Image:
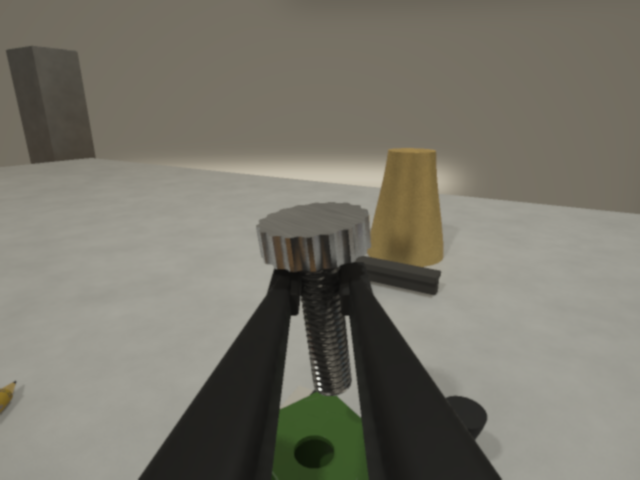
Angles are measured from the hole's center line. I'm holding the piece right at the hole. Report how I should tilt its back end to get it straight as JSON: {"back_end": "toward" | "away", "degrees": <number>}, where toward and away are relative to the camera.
{"back_end": "away", "degrees": 2}
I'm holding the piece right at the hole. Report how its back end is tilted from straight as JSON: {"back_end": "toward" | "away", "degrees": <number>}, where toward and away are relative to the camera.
{"back_end": "toward", "degrees": 2}
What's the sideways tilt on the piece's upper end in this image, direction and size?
Left, 6°
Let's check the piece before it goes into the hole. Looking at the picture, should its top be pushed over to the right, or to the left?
Right
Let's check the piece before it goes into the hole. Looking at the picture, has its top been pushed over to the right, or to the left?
Left
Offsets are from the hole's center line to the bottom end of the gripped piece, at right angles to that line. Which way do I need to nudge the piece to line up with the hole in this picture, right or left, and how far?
Left, 7 mm
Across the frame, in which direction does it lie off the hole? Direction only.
right
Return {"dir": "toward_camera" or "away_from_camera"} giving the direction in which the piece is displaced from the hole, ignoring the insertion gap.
{"dir": "away_from_camera"}
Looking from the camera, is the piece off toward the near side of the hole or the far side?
Far side
